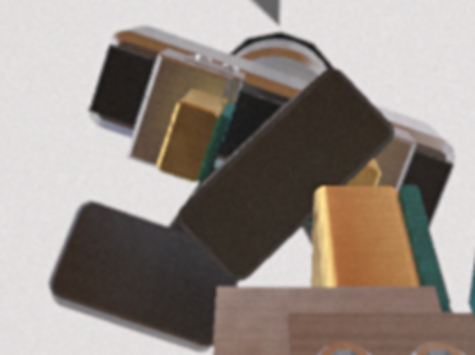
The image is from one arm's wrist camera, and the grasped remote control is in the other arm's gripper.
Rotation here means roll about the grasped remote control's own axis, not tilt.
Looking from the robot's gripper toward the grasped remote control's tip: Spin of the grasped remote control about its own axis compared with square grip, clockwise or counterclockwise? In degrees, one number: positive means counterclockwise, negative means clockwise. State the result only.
+27

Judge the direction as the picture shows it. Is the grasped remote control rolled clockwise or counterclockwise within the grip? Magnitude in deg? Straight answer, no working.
Clockwise, 27°

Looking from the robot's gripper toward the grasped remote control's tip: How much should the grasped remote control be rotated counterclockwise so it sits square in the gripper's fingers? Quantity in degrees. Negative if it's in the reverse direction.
-27

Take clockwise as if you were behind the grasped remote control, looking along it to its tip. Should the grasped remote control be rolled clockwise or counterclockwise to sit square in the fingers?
Clockwise
